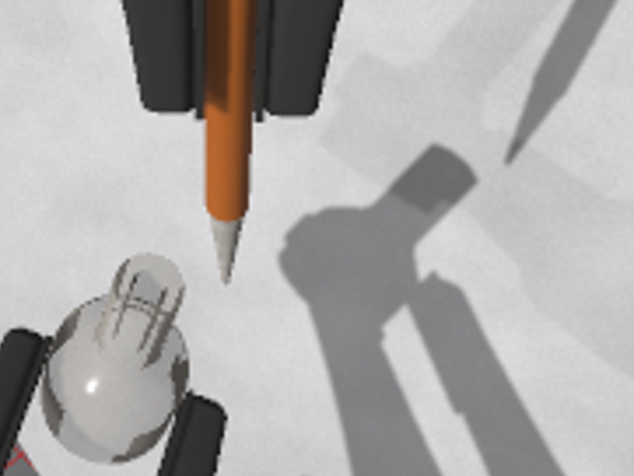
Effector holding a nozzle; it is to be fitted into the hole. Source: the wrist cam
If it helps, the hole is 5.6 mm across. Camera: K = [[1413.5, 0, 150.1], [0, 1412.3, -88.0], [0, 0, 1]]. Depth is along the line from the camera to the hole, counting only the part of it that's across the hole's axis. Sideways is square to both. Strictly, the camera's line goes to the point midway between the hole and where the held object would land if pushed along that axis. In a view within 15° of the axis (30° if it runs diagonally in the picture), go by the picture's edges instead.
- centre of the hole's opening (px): (149, 286)
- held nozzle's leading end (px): (225, 281)
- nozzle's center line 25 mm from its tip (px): (227, 189)
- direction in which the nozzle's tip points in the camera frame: [0.03, 0.69, 0.73]
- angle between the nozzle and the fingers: 0 degrees
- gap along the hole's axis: 4.5 mm
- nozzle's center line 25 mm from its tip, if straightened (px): (261, 209)
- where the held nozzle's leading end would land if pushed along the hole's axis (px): (219, 293)
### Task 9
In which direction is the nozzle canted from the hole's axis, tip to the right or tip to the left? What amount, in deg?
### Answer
12 degrees right
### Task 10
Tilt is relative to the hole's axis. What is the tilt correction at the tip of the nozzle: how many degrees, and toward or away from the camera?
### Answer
2° away from the camera
